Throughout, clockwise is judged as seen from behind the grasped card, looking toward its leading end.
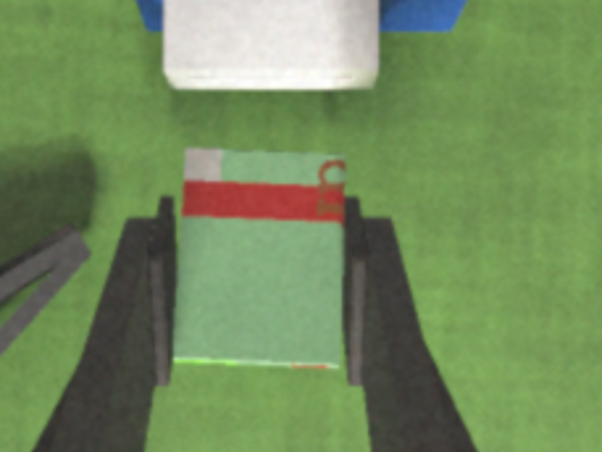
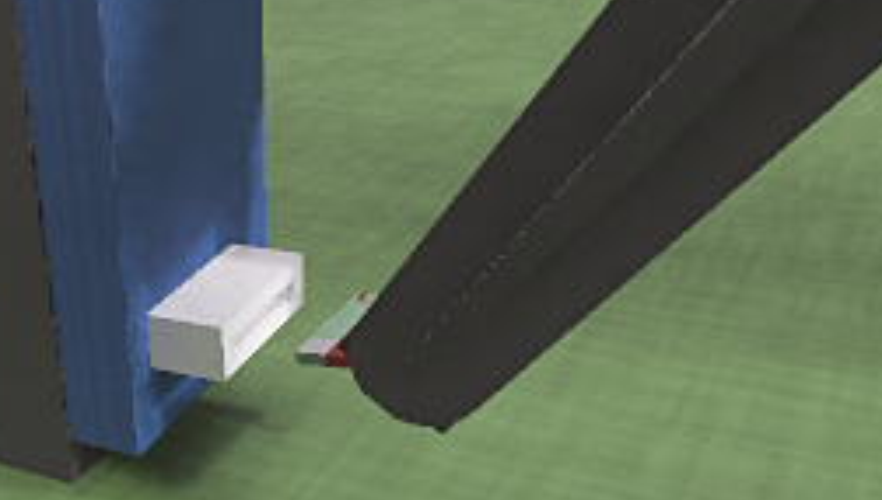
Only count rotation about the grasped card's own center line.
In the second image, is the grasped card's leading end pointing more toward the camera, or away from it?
Away
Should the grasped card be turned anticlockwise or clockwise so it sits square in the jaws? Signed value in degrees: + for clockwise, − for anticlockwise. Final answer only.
0
